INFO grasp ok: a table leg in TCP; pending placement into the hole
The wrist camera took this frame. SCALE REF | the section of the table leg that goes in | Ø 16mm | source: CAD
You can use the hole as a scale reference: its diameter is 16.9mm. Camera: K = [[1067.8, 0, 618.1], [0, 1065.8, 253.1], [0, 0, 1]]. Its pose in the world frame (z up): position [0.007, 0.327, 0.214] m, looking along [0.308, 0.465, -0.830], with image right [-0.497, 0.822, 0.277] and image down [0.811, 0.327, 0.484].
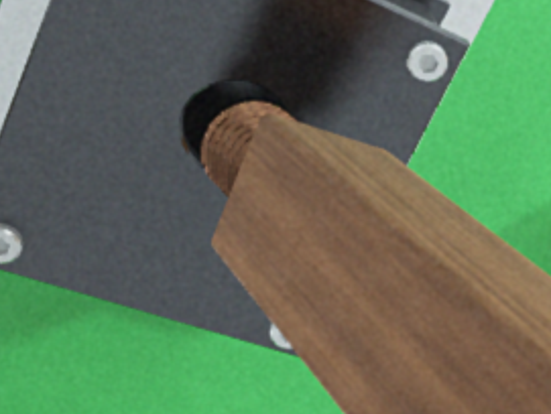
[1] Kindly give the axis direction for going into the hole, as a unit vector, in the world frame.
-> [0.00, 0.00, -1.00]
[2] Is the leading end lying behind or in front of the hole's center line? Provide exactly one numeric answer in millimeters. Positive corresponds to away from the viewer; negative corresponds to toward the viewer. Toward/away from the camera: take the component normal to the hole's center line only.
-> -0.8
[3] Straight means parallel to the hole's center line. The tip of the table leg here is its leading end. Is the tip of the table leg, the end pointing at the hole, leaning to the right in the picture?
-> No
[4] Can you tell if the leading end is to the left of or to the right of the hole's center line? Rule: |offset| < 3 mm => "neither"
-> neither
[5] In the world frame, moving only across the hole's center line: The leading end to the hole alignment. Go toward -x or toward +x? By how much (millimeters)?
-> 1.5 mm +x
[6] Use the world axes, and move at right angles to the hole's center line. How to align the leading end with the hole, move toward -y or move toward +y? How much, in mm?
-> 1.8 mm -y
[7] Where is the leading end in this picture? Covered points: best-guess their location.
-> [251, 148]
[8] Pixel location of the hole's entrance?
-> [237, 130]
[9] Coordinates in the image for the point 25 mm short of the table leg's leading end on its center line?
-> [310, 205]
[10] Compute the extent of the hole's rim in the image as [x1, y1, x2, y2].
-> [181, 81, 291, 177]
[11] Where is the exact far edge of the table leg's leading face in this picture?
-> [251, 191]
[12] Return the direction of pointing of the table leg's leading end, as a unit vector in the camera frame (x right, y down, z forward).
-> [-0.58, -0.39, 0.72]
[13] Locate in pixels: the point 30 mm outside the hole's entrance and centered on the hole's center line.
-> [233, 213]
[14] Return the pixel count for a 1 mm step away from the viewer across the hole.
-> 5.7
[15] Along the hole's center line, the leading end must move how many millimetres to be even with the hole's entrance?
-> 8.6 mm
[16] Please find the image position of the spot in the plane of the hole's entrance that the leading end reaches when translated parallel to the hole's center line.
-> [252, 127]
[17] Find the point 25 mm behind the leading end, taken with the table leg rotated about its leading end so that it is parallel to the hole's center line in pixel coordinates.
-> [250, 221]
